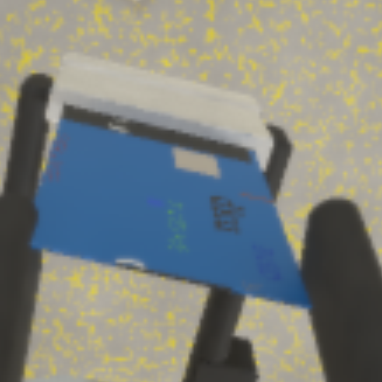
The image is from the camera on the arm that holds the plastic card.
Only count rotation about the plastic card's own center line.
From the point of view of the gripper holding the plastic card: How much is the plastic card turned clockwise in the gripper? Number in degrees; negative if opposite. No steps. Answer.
13
